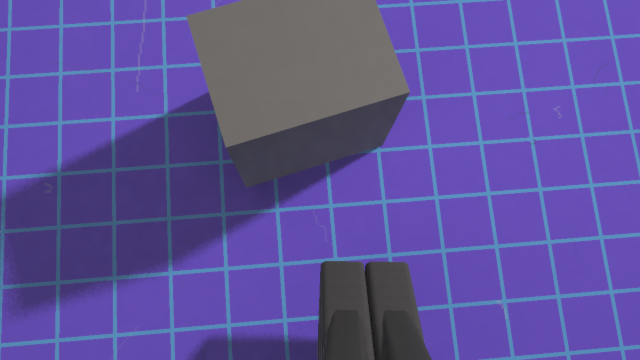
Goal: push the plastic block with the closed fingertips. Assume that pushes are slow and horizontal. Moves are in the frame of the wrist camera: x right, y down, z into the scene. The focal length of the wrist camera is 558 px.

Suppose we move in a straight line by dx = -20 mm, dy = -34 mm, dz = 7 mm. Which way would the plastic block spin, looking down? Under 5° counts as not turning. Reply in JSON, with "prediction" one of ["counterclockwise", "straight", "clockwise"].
{"prediction": "clockwise"}

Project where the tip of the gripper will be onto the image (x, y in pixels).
(248, 115)

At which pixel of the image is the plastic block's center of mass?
(298, 89)

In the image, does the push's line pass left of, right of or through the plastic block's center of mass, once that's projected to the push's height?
Left of it

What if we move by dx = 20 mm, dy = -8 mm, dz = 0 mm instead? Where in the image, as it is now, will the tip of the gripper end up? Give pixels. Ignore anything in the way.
(472, 257)

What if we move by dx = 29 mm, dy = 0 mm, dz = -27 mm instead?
(611, 352)

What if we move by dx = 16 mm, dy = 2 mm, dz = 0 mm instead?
(453, 317)
